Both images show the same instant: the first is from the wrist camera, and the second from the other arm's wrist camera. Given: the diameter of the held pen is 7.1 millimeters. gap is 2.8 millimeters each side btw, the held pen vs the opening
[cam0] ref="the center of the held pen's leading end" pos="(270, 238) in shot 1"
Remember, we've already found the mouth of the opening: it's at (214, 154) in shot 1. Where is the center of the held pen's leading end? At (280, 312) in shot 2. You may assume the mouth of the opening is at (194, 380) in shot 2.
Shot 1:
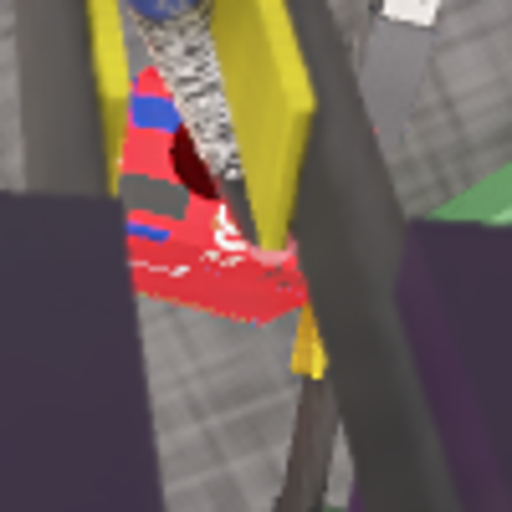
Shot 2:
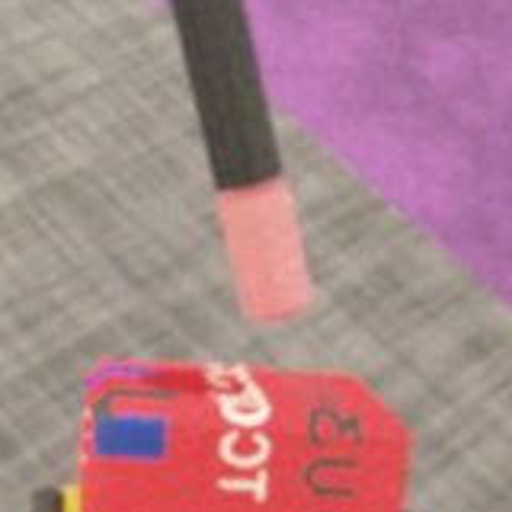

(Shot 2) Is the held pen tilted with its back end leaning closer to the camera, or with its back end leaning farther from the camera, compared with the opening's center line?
closer

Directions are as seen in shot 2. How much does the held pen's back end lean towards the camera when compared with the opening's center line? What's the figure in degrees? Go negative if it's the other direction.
7

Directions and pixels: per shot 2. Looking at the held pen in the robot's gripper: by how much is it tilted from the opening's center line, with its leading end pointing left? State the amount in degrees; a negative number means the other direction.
-18

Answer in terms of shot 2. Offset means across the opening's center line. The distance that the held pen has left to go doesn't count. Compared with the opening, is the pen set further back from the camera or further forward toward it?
Further forward

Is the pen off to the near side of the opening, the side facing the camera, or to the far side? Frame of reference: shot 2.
near
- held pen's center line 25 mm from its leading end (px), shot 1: (256, 202)
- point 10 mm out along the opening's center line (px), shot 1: (233, 139)
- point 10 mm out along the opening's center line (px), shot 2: (201, 295)
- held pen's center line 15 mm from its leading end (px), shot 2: (247, 174)
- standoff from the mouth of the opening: 10.6 mm
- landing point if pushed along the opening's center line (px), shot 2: (270, 410)
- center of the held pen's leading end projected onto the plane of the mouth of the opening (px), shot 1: (249, 250)

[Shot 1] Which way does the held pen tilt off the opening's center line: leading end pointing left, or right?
right
